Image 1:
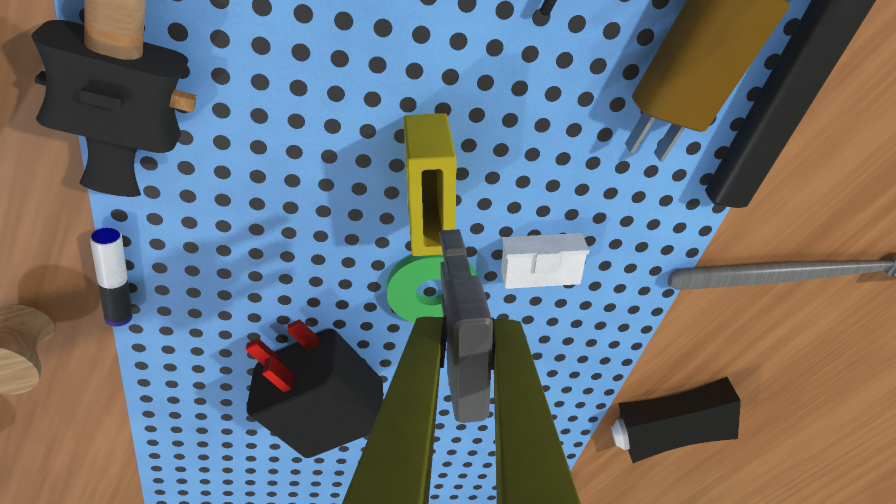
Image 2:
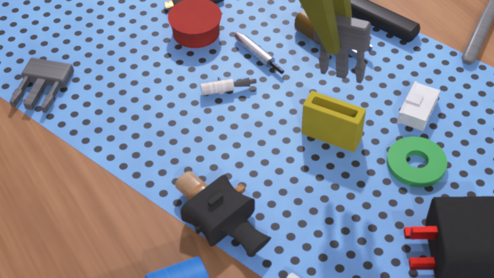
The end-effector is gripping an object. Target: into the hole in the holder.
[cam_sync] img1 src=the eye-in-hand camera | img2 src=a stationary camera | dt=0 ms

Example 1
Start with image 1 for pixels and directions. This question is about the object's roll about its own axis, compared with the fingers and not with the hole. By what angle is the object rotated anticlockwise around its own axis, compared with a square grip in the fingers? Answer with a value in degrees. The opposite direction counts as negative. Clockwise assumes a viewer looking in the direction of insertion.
1
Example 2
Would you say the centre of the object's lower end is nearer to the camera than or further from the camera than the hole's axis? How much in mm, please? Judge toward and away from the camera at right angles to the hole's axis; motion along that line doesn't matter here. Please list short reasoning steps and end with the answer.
Image 1: leading end at (450, 268), hole at (432, 209)
Image 2: leading end at (342, 75), hole at (334, 106)
Let g be the gap along the axis, d the offset away from image 1's camera, and s the offset to the right in image 1
s ≈ 2.8 mm
In image 1 it looks 18.3 mm out along the axis: 0.59 g + 0.81 d - 0.01 s = 18.3
In image 2 it looks 20.6 mm out along the axis: 0.68 g - 0.15 d + 0.72 s = 20.6
Solving: g = 27.8 mm, d = 2.3 mm
Answer: 2.3 mm further
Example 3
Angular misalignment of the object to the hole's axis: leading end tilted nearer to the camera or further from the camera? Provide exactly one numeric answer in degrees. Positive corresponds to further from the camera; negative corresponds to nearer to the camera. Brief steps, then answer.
If it were straight, the object would be seen about 42° from end-on
It's seen about 36° from end-on
Its tail end leans 42 - 36 = 6° nearer to the camera, so its leading end points further from the camera
Answer: 6
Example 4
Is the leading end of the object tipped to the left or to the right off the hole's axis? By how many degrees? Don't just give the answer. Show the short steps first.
Leading end at (450, 268)
30 mm back along its center line: (464, 334)
If it were straight, that would be at (461, 342)
The difference has a component of 3.6 px to the right
At about 3.79 px/mm, that's 3.6 / 3.79 = 0.9 mm
Its tail end leans asin(0.9 / 30) = 2° that way, so its leading end points to the left
Answer: 2 deg left
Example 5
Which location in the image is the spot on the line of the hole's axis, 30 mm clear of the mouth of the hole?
(441, 268)
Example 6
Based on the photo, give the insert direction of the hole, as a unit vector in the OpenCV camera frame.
[-0.10, -0.64, 0.76]
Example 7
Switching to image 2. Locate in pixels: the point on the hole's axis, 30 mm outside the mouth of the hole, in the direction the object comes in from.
(337, 75)
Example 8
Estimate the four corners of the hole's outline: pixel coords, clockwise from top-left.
(314, 96), (358, 111), (354, 118), (310, 102)
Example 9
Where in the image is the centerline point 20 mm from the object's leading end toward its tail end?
(341, 51)
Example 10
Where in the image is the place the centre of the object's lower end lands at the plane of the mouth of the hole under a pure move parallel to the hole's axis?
(338, 104)
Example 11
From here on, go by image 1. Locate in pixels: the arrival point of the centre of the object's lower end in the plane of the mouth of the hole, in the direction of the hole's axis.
(441, 214)
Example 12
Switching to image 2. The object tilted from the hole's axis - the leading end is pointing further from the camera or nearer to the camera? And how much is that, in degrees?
3 deg nearer
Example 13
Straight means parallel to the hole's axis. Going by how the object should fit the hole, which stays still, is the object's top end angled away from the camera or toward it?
The top end is angled 3 degrees away from the camera.
